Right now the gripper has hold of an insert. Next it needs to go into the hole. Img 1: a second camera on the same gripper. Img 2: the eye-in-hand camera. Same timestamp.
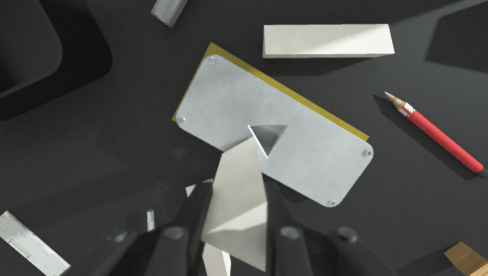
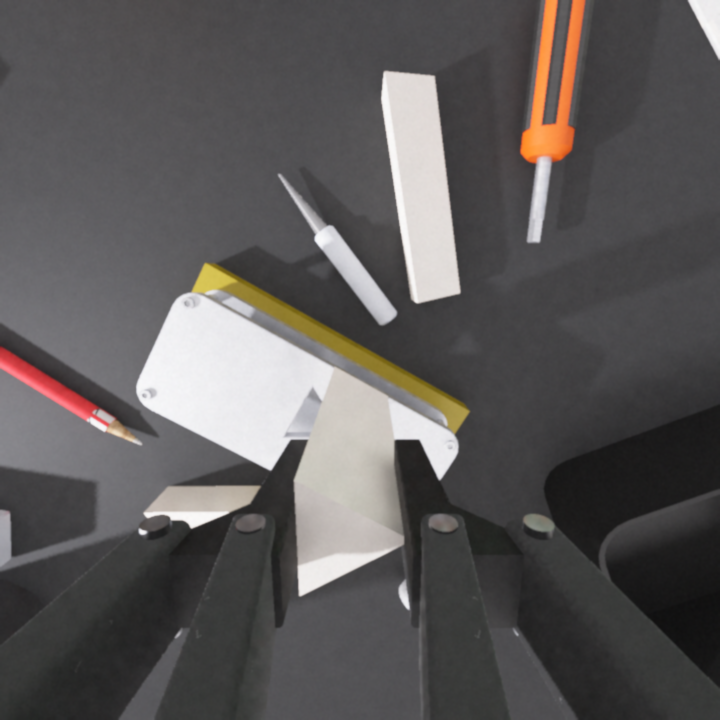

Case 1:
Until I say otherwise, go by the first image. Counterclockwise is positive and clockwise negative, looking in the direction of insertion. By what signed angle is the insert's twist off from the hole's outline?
+30°
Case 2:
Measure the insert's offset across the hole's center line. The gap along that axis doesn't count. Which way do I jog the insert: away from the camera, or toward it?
toward
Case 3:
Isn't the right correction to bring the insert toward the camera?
Yes
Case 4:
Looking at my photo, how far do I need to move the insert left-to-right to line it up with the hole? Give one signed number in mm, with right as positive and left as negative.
+18.5 mm
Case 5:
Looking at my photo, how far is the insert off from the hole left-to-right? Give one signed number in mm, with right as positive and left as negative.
-18.5 mm
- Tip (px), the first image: [243, 153]
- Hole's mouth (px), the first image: [267, 136]
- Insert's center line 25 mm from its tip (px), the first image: [243, 166]
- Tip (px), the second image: [352, 396]
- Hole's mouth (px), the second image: [313, 420]
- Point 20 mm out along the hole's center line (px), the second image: [306, 439]
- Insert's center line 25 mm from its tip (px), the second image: [350, 417]
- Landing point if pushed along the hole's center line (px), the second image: [352, 394]
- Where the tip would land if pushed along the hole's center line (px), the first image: [243, 152]
